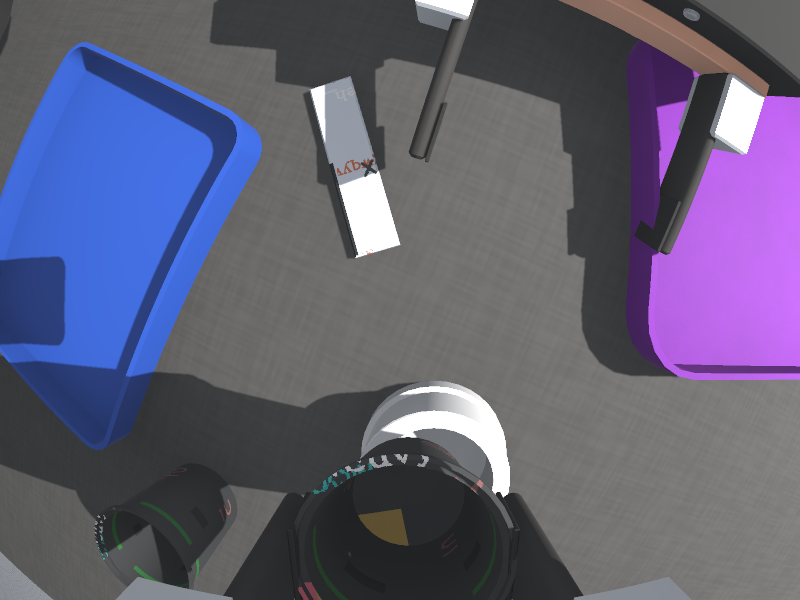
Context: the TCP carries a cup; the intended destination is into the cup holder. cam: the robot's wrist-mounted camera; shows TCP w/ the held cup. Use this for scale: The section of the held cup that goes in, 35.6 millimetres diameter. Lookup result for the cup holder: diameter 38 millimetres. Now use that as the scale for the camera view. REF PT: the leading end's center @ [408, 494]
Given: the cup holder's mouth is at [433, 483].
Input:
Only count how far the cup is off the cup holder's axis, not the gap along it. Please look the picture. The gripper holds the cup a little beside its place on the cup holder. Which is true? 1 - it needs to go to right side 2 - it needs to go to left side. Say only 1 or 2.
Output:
1
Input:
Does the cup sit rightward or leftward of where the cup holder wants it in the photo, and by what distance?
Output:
Leftward, 7.5 mm
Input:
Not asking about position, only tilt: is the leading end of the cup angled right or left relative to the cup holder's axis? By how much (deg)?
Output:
1° left
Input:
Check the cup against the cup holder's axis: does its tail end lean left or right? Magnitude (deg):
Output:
1° right
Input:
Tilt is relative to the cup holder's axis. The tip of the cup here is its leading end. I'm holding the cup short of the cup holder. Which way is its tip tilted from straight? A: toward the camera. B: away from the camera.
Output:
B
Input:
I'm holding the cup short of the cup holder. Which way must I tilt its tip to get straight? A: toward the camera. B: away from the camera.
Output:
A
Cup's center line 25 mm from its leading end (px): [406, 520]
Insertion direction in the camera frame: [0.07, -0.08, 0.99]
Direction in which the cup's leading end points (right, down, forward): [0.03, 0.16, 0.99]
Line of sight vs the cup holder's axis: 28°
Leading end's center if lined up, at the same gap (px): [433, 494]
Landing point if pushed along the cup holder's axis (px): [409, 483]
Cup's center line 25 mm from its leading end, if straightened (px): [402, 540]
